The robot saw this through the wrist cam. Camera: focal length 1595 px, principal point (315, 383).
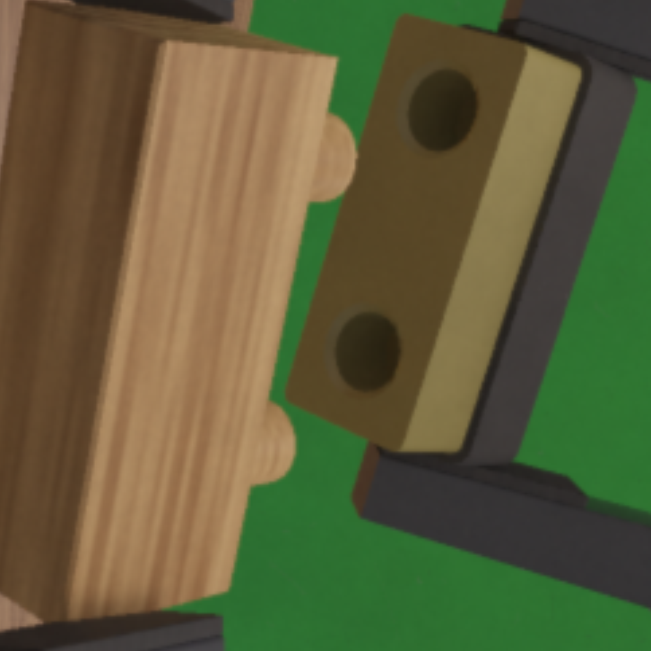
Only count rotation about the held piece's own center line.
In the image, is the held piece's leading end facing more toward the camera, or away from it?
Away
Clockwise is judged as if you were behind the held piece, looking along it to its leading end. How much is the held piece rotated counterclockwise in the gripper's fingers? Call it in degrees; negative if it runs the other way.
-20
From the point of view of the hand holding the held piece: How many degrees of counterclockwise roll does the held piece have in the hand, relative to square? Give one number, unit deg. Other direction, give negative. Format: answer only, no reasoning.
-20
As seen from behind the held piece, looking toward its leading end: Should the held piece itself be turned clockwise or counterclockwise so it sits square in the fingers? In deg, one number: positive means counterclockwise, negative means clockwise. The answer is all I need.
+20
